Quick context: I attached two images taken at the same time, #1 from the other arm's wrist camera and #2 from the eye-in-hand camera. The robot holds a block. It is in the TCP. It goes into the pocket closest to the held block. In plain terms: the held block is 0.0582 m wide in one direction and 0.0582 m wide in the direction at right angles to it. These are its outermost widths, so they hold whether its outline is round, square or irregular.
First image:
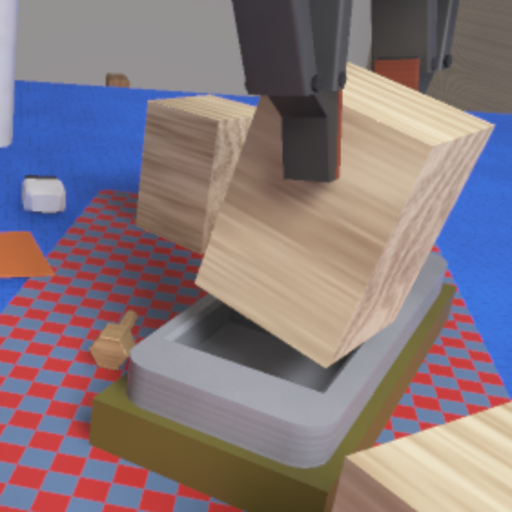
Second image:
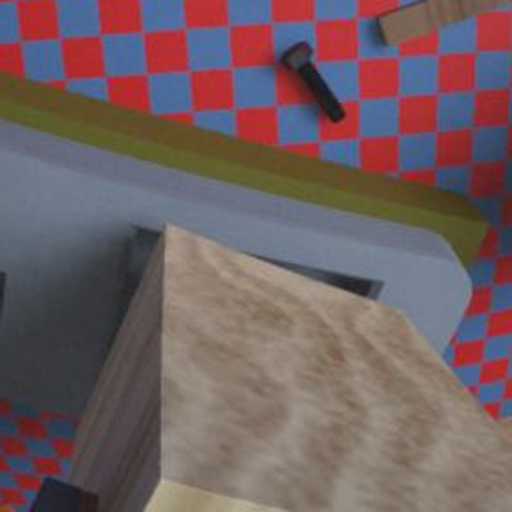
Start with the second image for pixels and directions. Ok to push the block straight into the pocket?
No. Tilt the block's tail end 4.6° left and 11.0° away from the camera, pivoting on its leading end. Turn it 8.9° counterclockwise, as seen from its tail end. Move the block 2.3 mm left and 6.9 mm away from the camera. Then slide it straight in.
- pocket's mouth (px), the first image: (272, 334)
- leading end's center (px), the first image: (296, 302)
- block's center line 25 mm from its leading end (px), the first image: (320, 246)
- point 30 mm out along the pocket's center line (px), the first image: (285, 264)
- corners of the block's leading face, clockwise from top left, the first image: (194, 283), (273, 250), (393, 321), (325, 368)
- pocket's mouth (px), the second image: (226, 355)
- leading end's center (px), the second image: (236, 376)
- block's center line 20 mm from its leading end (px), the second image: (246, 425)
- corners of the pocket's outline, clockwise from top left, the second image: (135, 232), (374, 286), (299, 445), (95, 406)
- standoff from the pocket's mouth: 16.2 mm
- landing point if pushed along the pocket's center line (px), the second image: (235, 335)
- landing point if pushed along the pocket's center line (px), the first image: (289, 340)

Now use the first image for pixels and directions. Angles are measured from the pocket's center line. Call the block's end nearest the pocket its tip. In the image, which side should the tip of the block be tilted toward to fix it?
Right

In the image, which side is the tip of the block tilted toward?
Left
